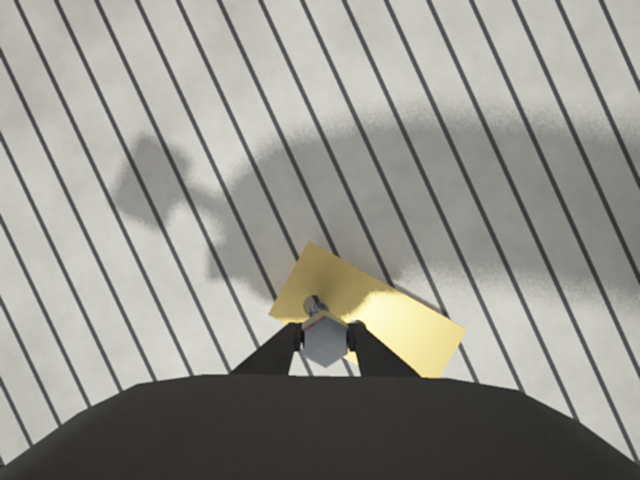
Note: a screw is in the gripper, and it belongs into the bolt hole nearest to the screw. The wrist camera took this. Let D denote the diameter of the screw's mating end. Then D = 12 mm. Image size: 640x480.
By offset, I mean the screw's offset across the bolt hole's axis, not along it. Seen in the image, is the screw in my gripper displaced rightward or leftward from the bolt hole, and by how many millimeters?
Rightward, 3.6 mm
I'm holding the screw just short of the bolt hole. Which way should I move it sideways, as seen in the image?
Left.
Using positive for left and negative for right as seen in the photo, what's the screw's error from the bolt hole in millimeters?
-3.6 mm
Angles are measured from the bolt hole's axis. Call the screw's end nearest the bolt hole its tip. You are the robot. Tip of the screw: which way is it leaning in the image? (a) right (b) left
b
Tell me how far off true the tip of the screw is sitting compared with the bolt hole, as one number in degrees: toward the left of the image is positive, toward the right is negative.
5°
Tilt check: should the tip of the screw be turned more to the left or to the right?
right
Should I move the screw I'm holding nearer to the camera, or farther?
I should move it nearer.
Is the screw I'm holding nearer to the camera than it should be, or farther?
It's farther than it should be.
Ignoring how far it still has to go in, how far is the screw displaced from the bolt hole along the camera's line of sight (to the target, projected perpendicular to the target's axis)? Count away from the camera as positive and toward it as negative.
+1.3 mm
